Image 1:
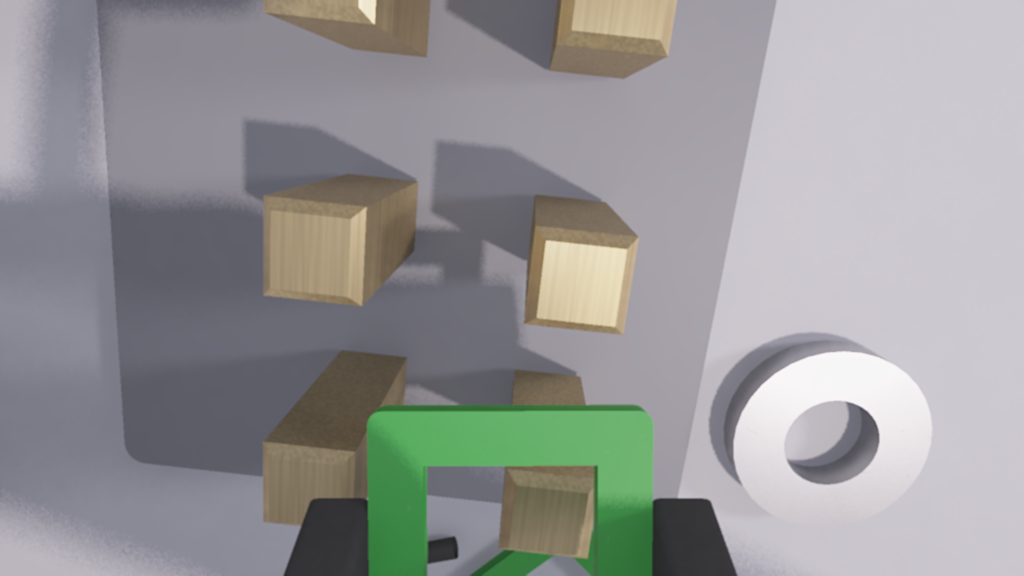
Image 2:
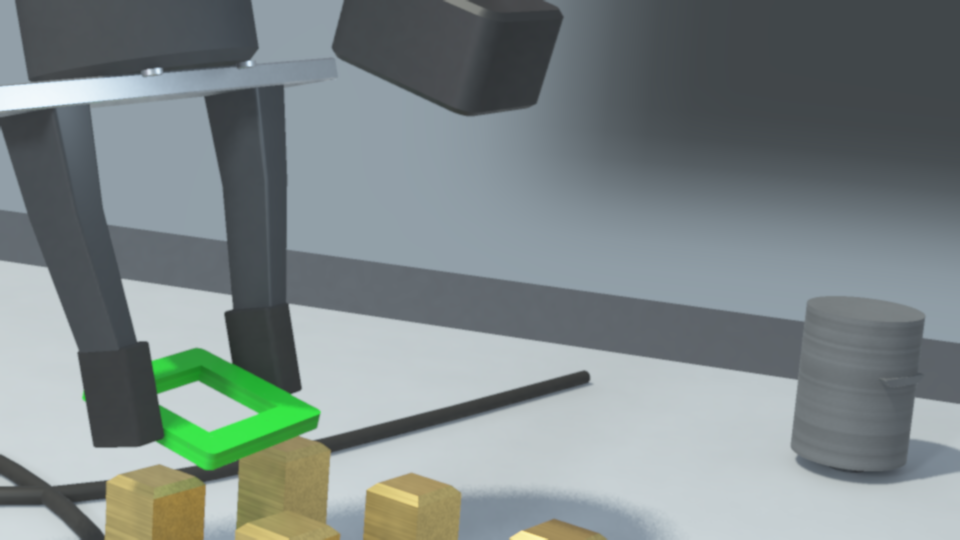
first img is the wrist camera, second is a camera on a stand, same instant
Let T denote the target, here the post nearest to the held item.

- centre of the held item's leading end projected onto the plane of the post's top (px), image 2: (198, 477)
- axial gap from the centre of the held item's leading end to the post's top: 0.0167 m
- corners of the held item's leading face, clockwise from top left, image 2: (77, 398), (196, 361), (320, 428), (208, 472)
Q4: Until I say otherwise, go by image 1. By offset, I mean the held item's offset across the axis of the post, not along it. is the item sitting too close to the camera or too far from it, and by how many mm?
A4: too close to the camera, 8.2 mm
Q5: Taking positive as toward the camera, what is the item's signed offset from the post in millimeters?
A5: +8.2 mm
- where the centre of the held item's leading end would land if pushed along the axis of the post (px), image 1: (513, 481)
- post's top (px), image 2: (156, 475)
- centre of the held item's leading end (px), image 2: (201, 413)
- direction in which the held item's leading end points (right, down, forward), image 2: [-0.23, 0.92, 0.33]
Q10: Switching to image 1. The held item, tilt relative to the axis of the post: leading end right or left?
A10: left
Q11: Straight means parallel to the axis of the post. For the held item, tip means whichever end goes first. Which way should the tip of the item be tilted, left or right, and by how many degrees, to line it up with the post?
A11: Right, 2 degrees
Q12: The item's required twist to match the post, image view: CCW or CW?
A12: CW
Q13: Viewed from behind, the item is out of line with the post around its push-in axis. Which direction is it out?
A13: Counterclockwise
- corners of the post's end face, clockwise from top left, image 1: (516, 485), (588, 493), (579, 555), (508, 547)
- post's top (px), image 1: (548, 520)
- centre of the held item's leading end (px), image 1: (510, 538)
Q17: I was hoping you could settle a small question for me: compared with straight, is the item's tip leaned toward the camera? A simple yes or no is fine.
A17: No
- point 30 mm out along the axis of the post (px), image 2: (161, 360)
